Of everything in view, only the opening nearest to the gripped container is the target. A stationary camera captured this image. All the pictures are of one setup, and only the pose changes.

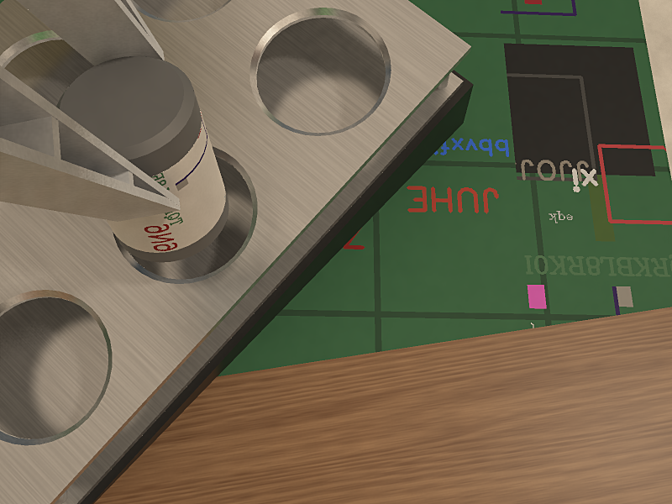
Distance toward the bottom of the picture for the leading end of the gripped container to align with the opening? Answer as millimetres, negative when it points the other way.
-4.0
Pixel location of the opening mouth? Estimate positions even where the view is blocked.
(184, 211)
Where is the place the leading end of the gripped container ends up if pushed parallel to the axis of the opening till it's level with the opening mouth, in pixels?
(180, 224)
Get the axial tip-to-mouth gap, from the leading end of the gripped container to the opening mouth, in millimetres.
7.9 mm

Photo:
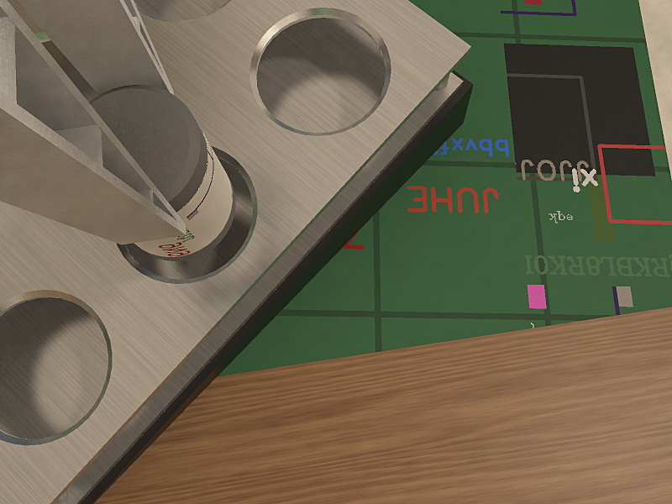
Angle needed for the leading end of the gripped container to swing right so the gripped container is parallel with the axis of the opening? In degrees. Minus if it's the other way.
0
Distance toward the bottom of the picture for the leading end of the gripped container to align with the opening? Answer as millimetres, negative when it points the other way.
0.0
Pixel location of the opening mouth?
(184, 211)
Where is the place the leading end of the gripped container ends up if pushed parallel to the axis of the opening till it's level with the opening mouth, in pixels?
(184, 211)
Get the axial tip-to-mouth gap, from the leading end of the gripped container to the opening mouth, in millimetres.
2.9 mm

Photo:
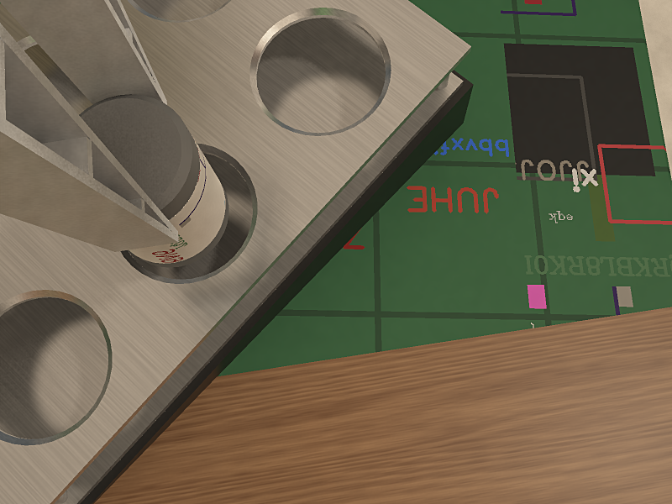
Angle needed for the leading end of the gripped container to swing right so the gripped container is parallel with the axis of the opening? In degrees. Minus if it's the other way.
0
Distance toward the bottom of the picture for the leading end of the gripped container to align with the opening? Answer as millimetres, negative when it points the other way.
-1.2
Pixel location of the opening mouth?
(184, 211)
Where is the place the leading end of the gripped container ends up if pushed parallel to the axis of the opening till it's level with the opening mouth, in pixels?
(175, 215)
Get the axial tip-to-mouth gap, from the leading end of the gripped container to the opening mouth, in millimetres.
0.2 mm

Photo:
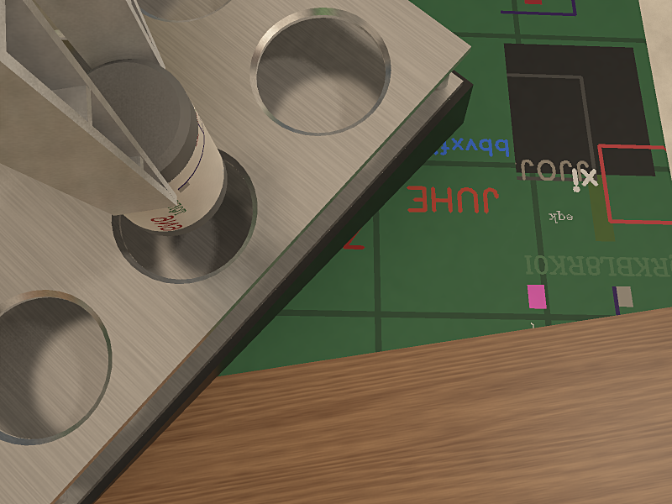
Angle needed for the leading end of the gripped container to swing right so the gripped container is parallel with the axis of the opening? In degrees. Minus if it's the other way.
0
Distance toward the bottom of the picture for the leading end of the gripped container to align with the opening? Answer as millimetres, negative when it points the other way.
+8.1
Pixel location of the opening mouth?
(184, 211)
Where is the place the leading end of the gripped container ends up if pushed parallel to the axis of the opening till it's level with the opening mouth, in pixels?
(175, 186)
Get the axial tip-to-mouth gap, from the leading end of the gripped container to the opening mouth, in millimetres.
1.0 mm
